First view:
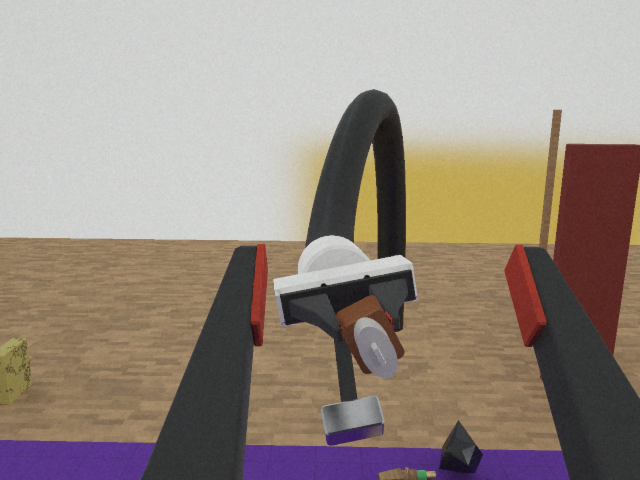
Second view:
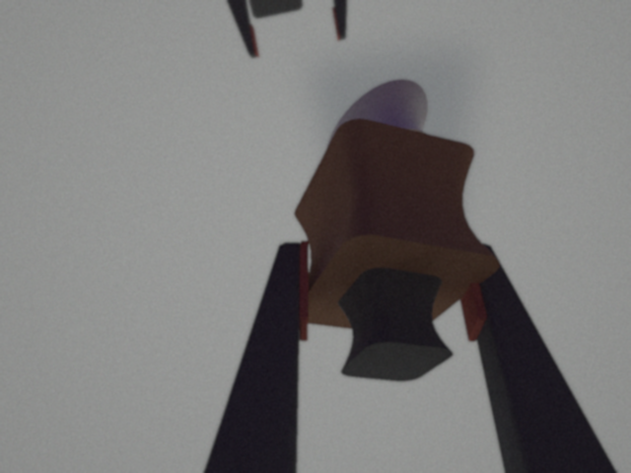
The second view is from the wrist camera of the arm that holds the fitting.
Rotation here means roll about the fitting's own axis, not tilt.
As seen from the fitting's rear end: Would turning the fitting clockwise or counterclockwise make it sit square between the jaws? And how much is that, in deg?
18.1° counterclockwise
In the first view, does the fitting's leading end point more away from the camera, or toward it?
toward
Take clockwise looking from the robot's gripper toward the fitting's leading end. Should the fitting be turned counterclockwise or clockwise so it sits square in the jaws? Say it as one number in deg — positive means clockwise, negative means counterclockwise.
-18.1
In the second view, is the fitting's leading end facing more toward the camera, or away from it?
away
